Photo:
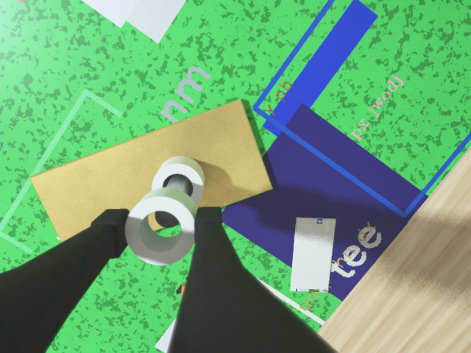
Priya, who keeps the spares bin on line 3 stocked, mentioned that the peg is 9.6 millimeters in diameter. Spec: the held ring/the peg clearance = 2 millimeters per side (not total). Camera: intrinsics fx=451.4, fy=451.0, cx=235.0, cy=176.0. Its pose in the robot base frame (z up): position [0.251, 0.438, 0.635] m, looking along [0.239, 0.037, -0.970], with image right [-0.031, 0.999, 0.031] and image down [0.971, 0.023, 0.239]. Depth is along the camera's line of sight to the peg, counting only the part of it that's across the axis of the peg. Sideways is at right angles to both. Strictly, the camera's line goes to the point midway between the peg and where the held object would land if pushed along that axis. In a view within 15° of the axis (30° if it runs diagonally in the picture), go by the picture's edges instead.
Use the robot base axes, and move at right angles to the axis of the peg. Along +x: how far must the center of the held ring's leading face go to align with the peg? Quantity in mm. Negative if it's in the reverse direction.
-0.1
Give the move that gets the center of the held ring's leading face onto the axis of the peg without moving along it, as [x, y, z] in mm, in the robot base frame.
[-0.1, -0.1, 0.0]
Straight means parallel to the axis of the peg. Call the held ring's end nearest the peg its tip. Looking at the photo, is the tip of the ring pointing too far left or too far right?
It's pointing too far right.
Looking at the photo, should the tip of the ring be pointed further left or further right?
It should be pointed further left.
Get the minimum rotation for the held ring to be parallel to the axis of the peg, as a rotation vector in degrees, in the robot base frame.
[0, 5, 0]
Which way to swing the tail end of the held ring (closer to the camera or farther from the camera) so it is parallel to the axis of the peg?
Farther
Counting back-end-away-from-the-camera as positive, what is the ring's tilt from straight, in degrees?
-5 degrees
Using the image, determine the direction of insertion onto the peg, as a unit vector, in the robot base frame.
[0.00, 0.00, -1.00]
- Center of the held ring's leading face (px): (167, 218)
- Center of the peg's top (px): (168, 215)
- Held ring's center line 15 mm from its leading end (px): (161, 229)
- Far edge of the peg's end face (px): (163, 227)
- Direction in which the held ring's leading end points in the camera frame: [-0.02, -0.15, 0.99]
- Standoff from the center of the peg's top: 2.8 mm
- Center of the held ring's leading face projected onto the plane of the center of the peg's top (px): (168, 215)
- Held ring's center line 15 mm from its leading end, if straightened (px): (162, 233)
